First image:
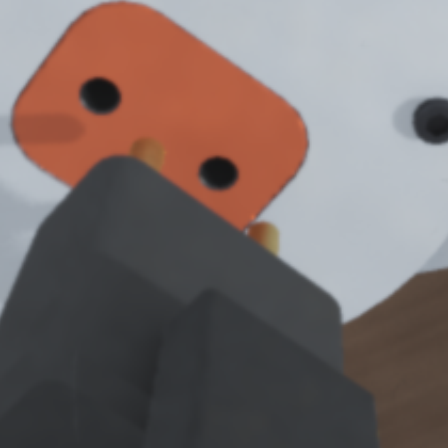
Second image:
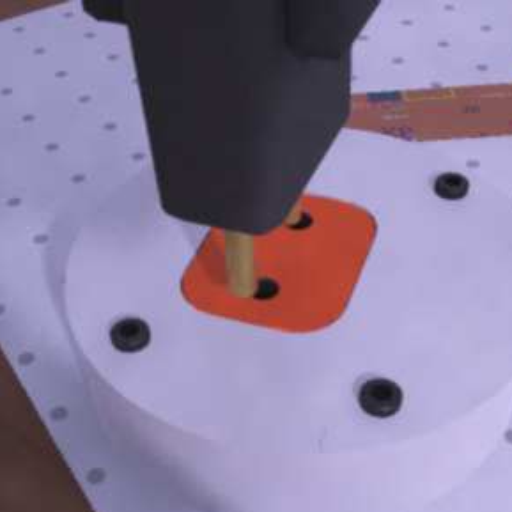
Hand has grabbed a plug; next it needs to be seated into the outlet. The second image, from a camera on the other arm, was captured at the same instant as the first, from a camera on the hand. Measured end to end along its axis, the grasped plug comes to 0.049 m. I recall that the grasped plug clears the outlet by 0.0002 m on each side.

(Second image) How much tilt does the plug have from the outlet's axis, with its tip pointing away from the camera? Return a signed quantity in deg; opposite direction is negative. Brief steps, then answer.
If it were straight, the plug would be seen about 50° from end-on
It's seen about 52° from end-on
Its tail end leans 52 - 50 = 2° away from the camera, so its tip points towards the camera
=> -2
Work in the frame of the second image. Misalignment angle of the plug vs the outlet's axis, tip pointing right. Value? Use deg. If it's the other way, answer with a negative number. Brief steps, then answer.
Tip at (266, 253)
30 mm back along its center line: (254, 69)
If it were straight, that would be at (262, 72)
The difference has a component of 8.3 px left
At about 7.65 px/mm, that's 8.3 / 7.65 = 1.1 mm
Its tail end leans asin(1.1 / 30) = 2° that way, so its tip points right
=> 2
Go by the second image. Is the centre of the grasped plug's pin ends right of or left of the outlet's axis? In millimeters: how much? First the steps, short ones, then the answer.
Tip at (266, 253), outlet at (281, 253)
Gap along the axis ≈ 6.3 mm
Pushed straight in, it lands at (267, 283)
Its miss has a component of 14.3 px left
Scale that way ≈ 5.83 px/mm
Offset = 14.3 / 5.83 = 2.5 mm
=> left, 2.5 mm
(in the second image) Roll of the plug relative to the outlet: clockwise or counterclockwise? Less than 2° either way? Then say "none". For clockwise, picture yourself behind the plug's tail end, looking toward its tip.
clockwise
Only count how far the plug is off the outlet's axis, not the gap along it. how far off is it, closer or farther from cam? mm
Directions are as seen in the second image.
closer, 7.6 mm
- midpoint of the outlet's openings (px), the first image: (160, 135)
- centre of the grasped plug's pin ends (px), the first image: (207, 192)
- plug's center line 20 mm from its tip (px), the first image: (188, 292)
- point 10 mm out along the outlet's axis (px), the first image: (151, 175)
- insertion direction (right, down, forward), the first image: [0.00, -0.46, 0.89]
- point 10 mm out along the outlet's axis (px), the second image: (281, 205)
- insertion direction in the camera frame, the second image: [0.03, 0.61, 0.80]
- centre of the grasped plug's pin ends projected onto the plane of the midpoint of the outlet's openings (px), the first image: (210, 166)
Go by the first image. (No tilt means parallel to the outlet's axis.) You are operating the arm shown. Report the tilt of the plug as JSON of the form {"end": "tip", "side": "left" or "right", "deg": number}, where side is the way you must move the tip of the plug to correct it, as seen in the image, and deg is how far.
{"end": "tip", "side": "left", "deg": 2}
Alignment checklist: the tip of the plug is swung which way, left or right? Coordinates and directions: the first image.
right
